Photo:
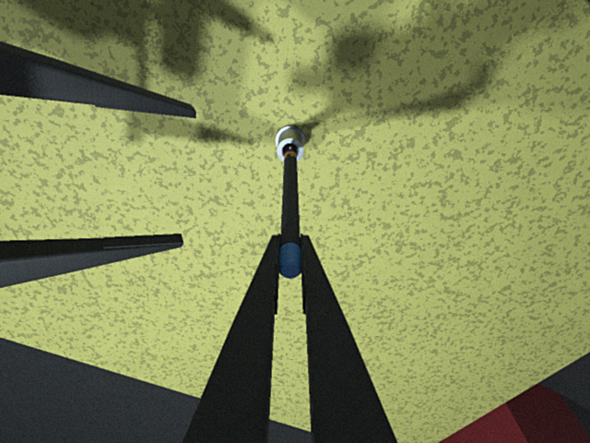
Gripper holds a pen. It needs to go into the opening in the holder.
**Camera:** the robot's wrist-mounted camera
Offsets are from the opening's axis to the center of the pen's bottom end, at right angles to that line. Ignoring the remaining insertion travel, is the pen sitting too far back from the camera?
No.
